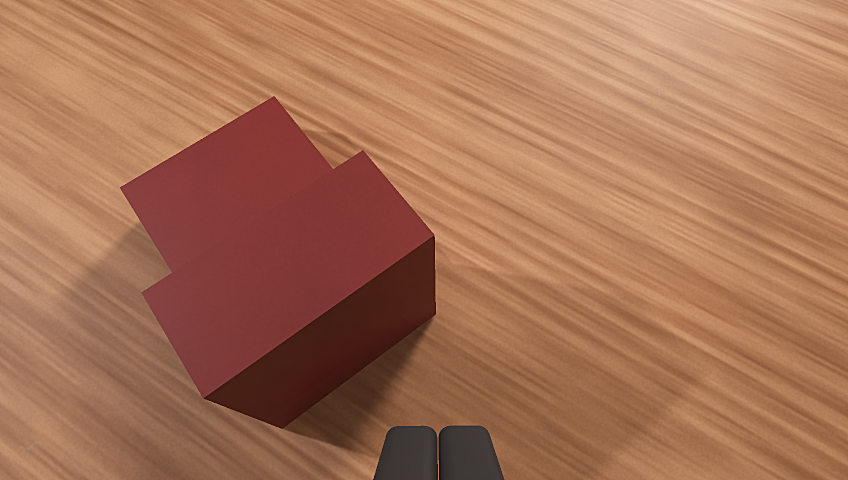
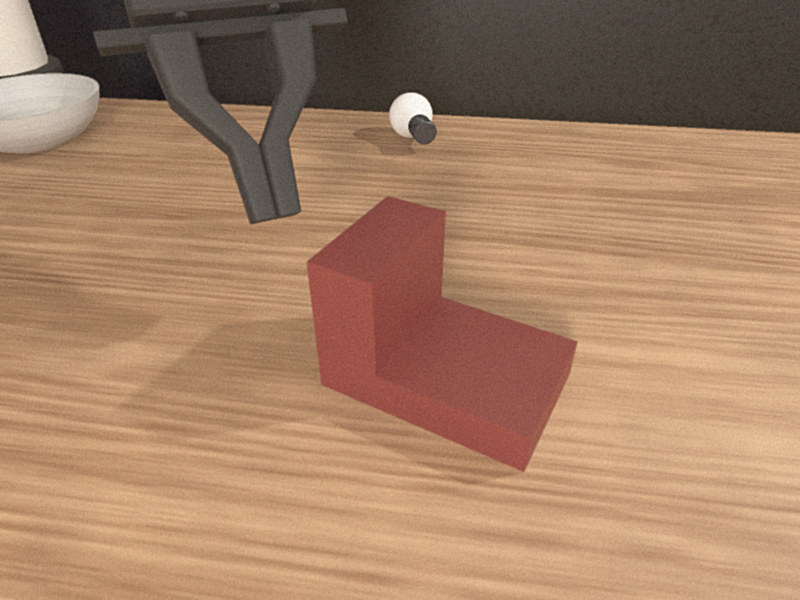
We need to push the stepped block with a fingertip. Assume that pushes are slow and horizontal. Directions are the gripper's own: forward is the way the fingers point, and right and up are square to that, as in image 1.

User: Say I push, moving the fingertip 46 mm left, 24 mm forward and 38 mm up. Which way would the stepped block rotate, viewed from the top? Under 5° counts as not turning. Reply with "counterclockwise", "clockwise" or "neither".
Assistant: clockwise

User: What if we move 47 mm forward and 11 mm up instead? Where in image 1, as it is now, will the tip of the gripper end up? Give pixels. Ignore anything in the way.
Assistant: [436, 333]

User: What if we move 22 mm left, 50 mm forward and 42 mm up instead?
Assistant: [352, 218]

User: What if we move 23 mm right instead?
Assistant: [558, 468]

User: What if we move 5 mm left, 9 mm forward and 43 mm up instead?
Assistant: [408, 235]
